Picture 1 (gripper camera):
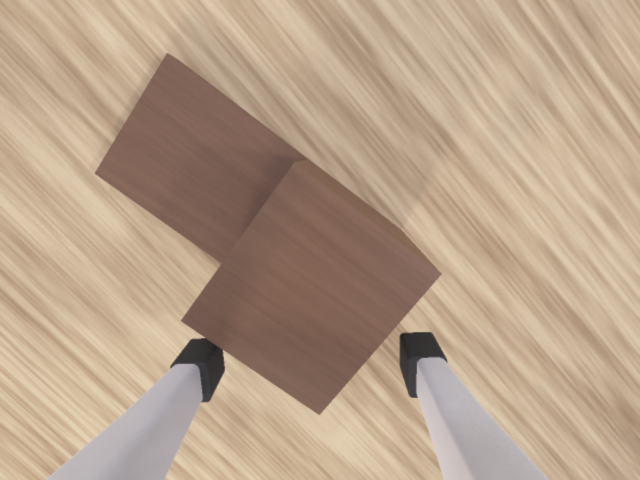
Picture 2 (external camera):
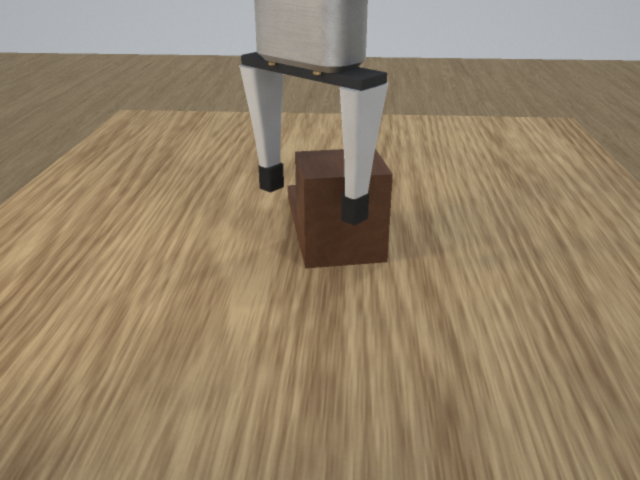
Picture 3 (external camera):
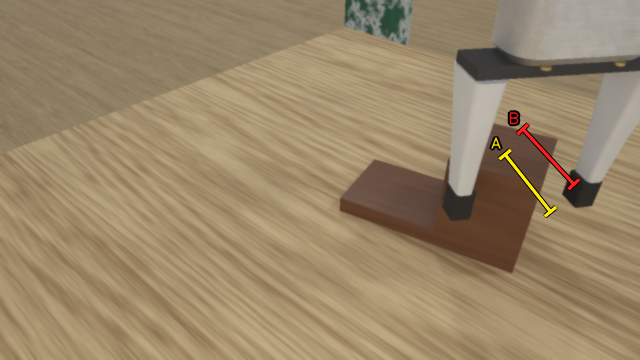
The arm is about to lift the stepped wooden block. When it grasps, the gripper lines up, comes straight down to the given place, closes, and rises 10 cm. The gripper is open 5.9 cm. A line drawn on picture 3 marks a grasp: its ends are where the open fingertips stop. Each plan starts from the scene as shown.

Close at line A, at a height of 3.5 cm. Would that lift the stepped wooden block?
No

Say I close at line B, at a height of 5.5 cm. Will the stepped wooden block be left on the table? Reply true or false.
true
